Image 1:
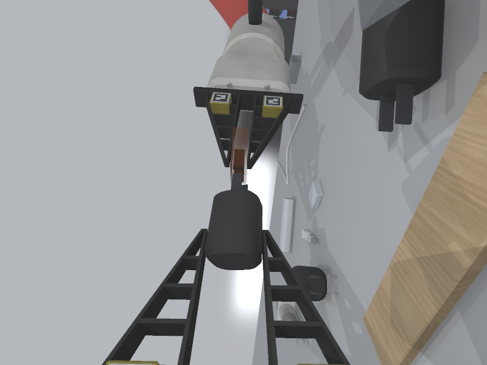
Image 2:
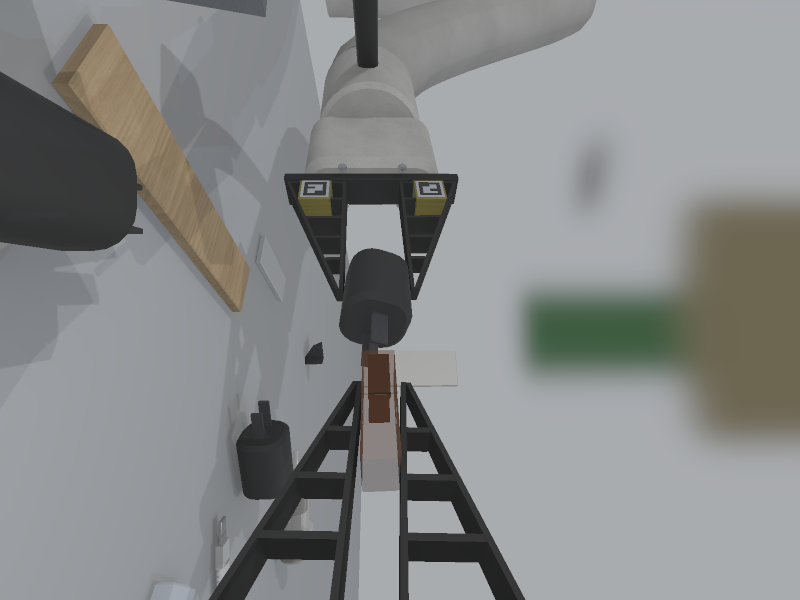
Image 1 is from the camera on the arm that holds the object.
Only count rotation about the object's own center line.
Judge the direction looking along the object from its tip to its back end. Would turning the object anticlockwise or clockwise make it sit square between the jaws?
Anticlockwise
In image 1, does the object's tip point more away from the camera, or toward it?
Away
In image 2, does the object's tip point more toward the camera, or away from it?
Toward
